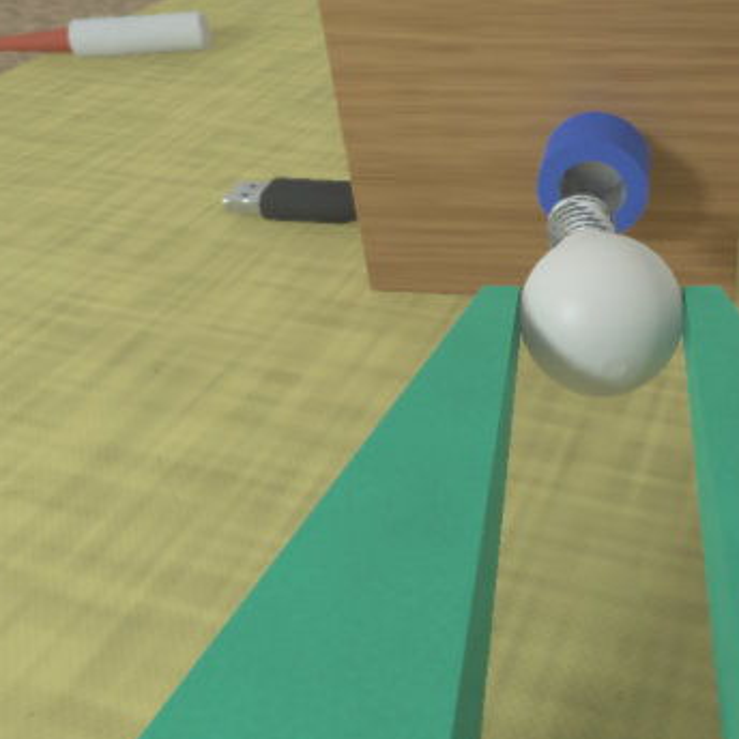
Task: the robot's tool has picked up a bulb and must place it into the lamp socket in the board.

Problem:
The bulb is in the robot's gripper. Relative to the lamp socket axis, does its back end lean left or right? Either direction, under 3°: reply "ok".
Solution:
Right

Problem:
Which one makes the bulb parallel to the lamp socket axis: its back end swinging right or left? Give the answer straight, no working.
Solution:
Left
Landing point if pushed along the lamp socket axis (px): (586, 183)
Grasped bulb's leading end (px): (579, 222)

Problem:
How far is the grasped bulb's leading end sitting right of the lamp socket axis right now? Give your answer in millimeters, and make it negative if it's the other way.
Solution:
-1.5

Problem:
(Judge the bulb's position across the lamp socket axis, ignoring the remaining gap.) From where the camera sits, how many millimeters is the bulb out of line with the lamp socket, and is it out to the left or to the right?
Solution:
1.5 mm, to the left
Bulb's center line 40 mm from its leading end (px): (609, 346)

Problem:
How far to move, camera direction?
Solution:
1.7 mm away from the camera.

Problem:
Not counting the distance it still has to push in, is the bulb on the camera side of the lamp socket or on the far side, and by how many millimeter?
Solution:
On the camera side, 1.7 mm.
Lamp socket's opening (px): (592, 191)
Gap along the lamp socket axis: 16.5 mm
